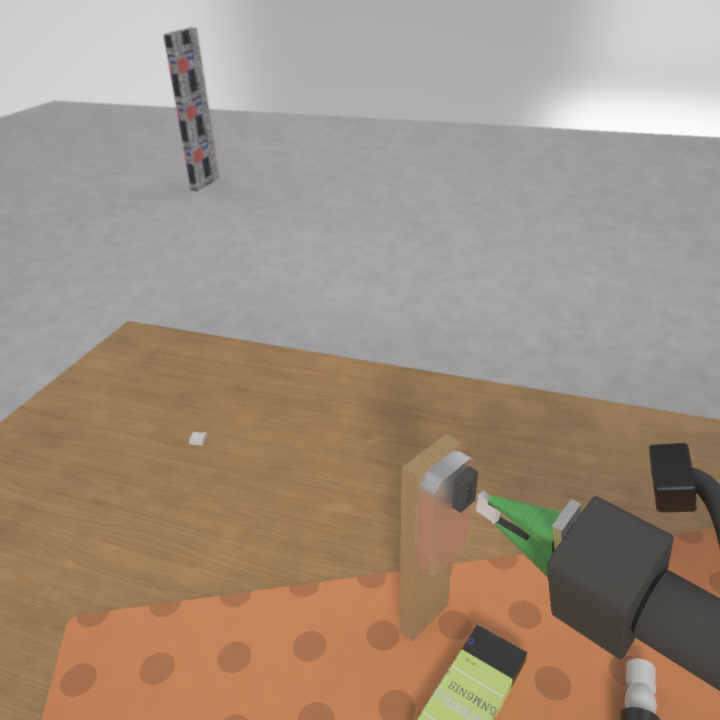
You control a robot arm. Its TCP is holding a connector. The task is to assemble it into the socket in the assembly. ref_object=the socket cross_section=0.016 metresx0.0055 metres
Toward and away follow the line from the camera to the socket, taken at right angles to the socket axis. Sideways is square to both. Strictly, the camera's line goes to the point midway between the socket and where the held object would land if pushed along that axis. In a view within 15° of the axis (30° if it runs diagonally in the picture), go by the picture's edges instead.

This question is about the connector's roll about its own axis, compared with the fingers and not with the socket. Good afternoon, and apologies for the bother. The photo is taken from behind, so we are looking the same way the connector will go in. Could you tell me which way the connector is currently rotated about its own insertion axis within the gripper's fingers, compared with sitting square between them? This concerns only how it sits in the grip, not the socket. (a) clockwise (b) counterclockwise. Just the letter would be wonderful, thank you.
a
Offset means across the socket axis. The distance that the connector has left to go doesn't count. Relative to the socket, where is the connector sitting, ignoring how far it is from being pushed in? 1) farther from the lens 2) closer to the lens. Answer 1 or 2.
1
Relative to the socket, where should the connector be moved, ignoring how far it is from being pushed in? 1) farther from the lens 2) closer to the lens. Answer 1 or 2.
2
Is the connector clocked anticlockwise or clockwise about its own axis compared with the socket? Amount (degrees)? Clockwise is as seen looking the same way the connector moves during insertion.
1.7° clockwise
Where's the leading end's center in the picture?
[479, 500]
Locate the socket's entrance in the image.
[469, 492]
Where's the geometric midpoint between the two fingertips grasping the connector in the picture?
[490, 508]
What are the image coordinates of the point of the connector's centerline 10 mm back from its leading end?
[491, 508]
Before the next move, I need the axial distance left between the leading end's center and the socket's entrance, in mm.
5.2
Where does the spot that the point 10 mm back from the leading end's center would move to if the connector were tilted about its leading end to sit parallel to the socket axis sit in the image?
[491, 508]
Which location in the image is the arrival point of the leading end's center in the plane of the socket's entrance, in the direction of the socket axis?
[472, 496]
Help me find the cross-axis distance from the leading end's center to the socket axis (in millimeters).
8.5
